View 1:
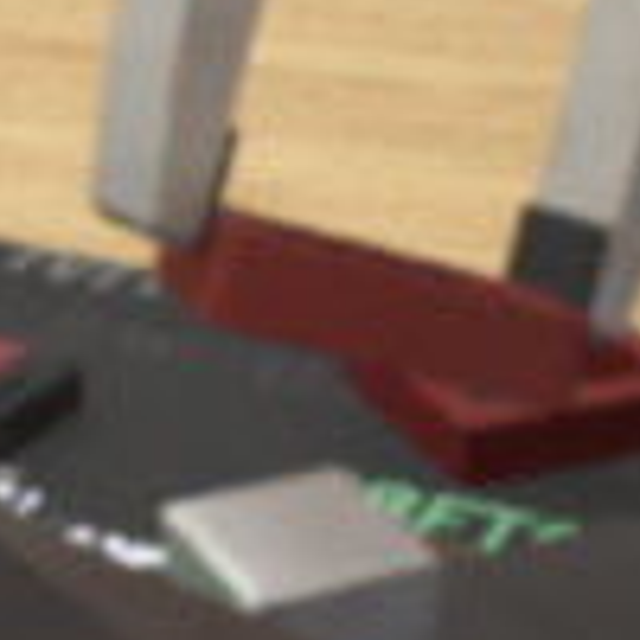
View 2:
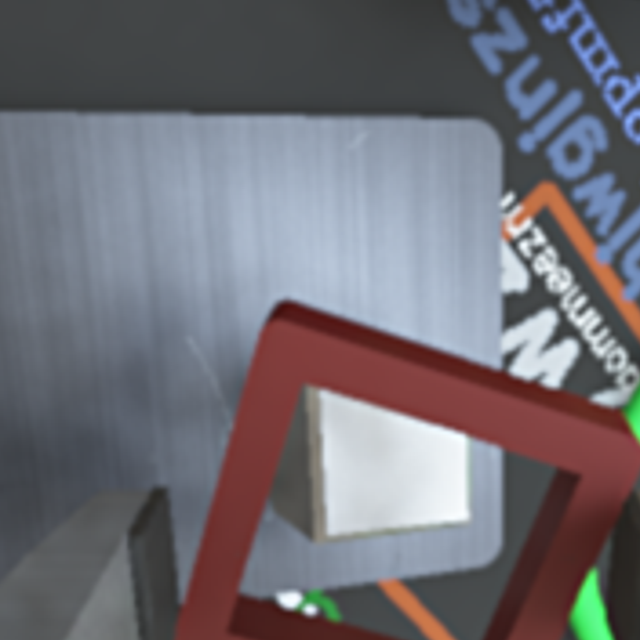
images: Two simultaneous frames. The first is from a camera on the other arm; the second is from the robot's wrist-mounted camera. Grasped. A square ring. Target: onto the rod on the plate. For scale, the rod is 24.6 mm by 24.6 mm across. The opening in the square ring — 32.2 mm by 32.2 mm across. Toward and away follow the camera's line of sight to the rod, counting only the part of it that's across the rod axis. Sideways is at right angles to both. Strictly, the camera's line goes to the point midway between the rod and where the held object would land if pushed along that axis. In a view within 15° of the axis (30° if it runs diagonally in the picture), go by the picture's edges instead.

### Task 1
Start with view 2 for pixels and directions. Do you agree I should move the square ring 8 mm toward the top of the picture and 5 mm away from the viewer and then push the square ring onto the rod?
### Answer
Not yet. Tilt the square ring's back end 19° toward the top of the picture and 14° away from the viewer, pivoting on its leading end. Twist it 19° anticlockwise, as seen from its back end. Then make that move, and guide it straight on.
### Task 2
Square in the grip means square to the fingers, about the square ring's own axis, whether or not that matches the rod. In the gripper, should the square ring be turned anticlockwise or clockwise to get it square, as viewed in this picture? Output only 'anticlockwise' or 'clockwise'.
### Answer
anticlockwise
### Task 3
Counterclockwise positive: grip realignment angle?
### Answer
+19°
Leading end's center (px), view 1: x=348, y=341
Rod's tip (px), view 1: x=300, y=524
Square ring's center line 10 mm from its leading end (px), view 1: x=370, y=260
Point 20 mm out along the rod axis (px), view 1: x=304, y=372
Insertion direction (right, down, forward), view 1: [-0.04, 0.93, 0.36]
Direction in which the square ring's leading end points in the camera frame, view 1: [-0.27, 0.96, 0.03]
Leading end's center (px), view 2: x=397, y=519
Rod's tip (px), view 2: x=396, y=453
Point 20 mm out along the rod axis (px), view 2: x=453, y=477
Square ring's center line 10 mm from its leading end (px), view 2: x=397, y=553
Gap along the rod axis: 21 mm
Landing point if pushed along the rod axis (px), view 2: x=344, y=489
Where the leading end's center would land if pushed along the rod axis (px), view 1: x=342, y=495
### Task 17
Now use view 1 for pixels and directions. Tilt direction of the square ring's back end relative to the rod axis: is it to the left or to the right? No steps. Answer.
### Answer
Right
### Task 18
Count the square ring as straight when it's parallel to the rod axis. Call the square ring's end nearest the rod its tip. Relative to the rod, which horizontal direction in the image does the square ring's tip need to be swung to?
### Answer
Right
